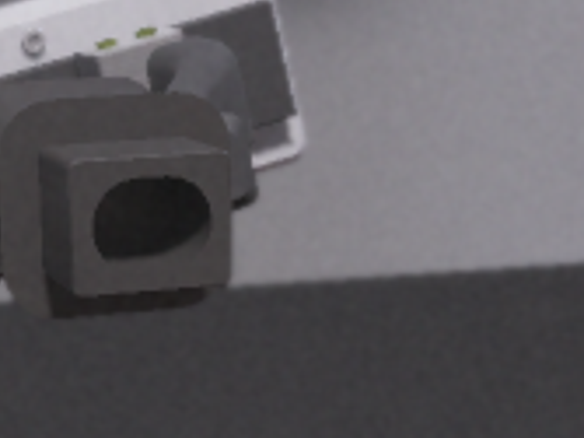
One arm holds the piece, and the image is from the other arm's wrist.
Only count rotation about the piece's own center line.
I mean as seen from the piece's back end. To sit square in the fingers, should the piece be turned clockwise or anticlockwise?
Clockwise
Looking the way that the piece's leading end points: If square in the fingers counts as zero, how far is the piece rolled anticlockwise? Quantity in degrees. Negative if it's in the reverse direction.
12.8
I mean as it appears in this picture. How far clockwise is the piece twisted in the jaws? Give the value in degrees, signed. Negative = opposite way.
12.8
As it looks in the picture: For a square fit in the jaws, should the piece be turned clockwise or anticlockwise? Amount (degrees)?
12.8° anticlockwise
